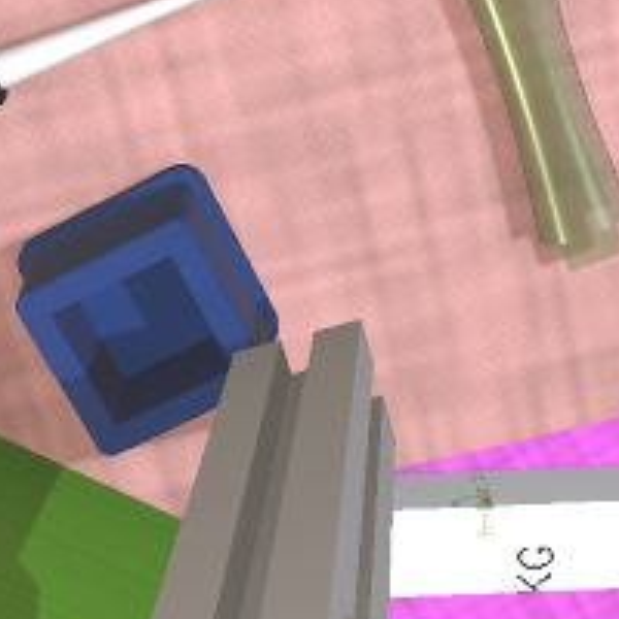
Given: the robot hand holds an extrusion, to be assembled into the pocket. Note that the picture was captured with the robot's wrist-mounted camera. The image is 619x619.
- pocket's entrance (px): (143, 342)
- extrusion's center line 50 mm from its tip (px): (293, 526)
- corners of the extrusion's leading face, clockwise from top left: (234, 352), (361, 318), (395, 438), (272, 469)
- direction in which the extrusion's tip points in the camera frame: [0.10, -0.40, 0.91]
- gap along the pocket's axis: 1.8 mm
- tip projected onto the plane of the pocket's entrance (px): (315, 391)
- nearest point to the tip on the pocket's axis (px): (142, 346)
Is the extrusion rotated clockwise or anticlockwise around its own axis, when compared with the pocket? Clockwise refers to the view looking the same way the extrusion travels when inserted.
clockwise
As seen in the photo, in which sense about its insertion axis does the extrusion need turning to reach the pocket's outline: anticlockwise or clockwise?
anticlockwise
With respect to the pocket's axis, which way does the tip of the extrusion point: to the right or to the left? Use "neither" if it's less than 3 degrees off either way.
right
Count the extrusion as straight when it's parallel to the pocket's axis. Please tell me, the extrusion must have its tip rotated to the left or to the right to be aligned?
To the left.
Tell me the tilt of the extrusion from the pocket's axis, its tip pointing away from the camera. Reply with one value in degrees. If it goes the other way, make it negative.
3
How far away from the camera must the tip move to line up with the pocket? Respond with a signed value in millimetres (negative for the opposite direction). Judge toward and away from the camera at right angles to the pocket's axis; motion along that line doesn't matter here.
-7.6
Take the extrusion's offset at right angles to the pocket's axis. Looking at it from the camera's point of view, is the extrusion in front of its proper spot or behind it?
behind
